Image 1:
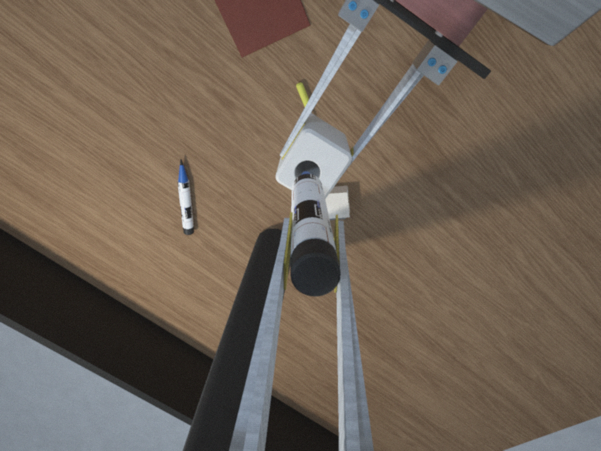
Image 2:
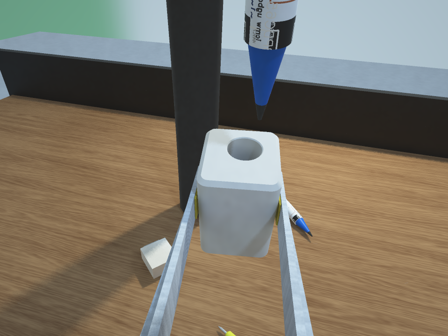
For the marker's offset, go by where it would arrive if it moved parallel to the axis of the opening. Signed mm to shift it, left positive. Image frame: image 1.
-1.4 mm
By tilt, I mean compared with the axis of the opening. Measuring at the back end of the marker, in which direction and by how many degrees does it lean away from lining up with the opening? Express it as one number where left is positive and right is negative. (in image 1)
-3°
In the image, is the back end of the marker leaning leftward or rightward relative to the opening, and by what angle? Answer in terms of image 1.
Rightward, 3°
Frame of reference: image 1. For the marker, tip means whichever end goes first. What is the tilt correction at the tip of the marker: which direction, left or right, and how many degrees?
Right, 3°
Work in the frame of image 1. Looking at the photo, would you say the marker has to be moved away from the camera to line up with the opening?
Yes
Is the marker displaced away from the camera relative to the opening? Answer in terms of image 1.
No
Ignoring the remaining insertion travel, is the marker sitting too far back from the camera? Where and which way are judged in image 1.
No.
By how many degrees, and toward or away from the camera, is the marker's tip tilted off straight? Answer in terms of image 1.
3 degrees, away from the camera.
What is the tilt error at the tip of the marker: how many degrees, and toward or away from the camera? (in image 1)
3° away from the camera
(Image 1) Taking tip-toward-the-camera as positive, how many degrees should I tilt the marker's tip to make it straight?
3 degrees
